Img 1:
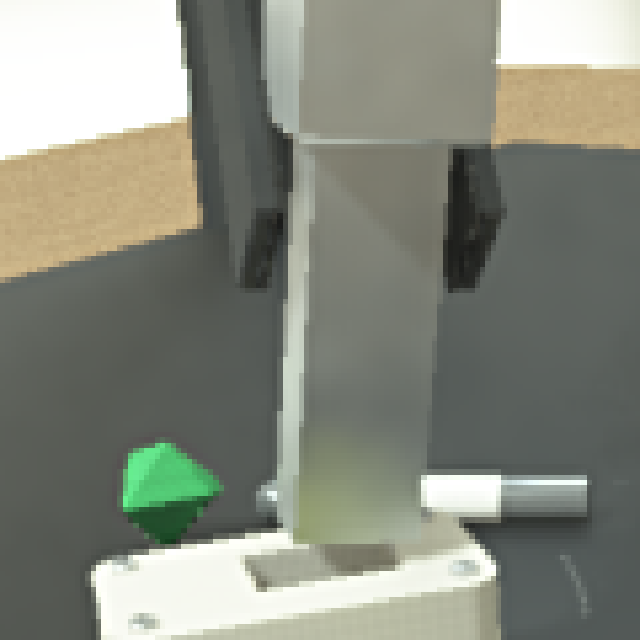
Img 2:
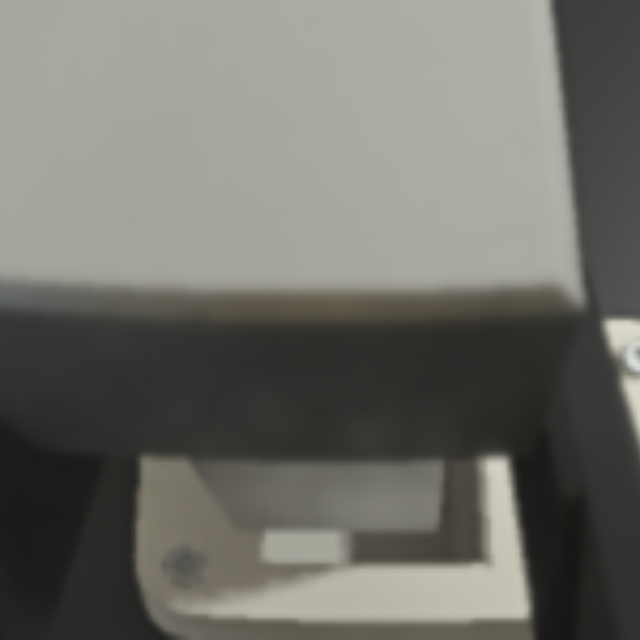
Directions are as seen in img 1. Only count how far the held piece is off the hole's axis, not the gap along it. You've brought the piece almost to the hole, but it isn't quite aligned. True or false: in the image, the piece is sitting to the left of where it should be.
False
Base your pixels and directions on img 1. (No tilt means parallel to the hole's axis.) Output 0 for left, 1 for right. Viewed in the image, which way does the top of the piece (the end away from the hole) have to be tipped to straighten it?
0
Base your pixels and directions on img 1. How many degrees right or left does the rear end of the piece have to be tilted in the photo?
8° left.
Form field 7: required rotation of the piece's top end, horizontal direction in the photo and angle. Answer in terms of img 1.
Left, 8°
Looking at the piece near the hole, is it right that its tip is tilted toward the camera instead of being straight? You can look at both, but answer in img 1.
Yes
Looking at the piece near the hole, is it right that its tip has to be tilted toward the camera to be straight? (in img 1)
No
